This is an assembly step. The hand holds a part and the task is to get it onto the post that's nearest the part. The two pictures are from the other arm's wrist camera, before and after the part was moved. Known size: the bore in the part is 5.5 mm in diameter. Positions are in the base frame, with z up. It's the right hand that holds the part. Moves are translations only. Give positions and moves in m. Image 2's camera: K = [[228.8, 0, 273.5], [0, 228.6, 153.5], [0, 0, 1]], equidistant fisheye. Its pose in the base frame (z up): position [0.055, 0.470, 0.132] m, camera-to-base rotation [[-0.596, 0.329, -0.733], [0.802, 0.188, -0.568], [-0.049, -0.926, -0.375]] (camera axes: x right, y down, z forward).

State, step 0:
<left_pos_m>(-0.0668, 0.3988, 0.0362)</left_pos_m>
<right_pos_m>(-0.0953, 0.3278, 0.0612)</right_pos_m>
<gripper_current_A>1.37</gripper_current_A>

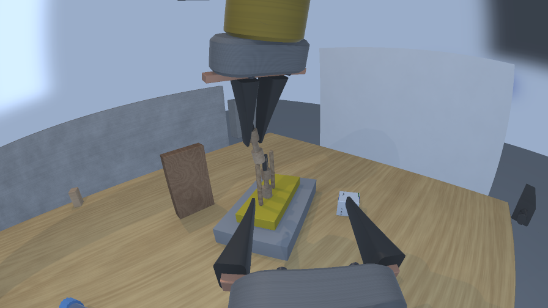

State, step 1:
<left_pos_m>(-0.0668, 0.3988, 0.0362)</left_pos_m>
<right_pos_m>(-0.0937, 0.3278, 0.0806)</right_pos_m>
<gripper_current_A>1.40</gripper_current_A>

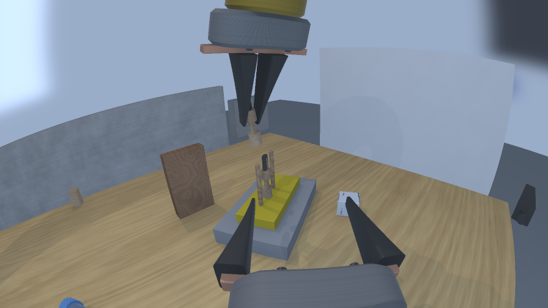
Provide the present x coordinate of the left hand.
-0.0668 m
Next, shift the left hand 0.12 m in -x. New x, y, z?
(-0.1868, 0.3988, 0.0362)
